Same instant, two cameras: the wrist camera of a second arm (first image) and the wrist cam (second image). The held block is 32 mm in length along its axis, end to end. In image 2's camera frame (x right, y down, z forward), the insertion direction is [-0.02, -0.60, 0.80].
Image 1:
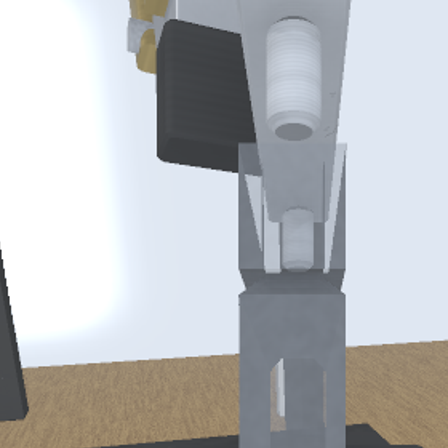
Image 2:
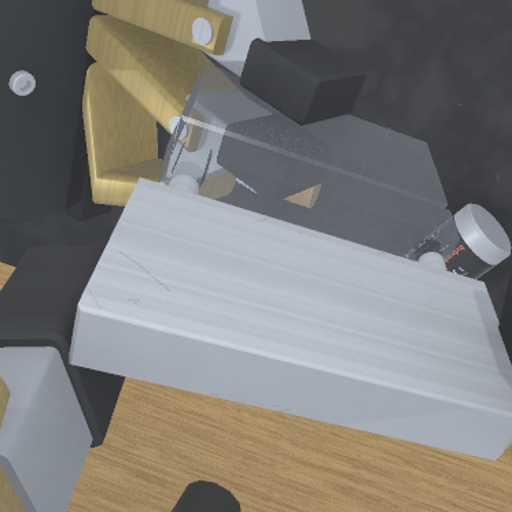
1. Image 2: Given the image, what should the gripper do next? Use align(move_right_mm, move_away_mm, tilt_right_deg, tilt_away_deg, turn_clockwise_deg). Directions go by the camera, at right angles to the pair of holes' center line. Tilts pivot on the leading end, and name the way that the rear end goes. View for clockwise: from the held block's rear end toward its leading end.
align(0.0, -0.1, 0, 0, 0)

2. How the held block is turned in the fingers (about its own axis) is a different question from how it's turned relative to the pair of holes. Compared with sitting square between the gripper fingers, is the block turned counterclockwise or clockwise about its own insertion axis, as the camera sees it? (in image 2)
Clockwise

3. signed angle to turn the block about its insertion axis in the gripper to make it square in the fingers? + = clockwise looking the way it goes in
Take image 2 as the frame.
-21°
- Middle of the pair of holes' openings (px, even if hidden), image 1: [295, 242]
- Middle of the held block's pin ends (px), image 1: [296, 219]
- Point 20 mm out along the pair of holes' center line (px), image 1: [295, 40]
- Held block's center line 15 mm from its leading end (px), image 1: [296, 67]
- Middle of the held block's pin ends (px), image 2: [313, 224]
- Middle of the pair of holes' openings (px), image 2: [313, 215]
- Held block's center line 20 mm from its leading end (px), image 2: [313, 317]
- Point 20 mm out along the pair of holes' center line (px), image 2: [313, 303]
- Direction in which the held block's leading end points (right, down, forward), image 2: [-0.02, -0.60, 0.80]
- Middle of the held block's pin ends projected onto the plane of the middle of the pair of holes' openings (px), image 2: [313, 215]
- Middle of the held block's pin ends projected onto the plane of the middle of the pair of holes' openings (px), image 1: [296, 242]
